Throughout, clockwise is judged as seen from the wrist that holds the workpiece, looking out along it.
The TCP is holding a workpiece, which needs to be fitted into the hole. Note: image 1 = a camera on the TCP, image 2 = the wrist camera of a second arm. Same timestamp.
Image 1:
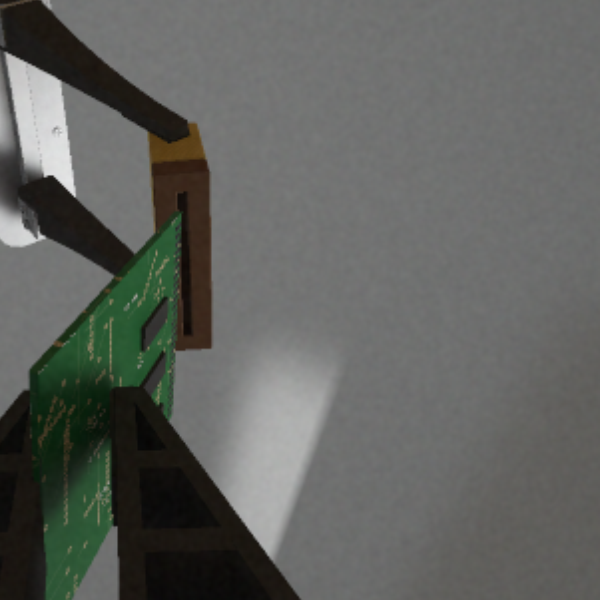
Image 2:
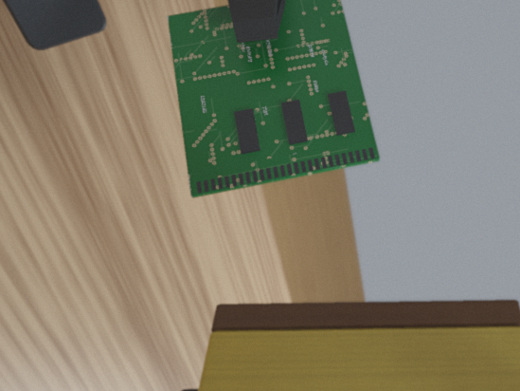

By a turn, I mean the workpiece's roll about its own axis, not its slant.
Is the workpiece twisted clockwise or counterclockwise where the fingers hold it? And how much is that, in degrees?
2.4 degrees clockwise

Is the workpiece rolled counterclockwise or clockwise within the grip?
Clockwise
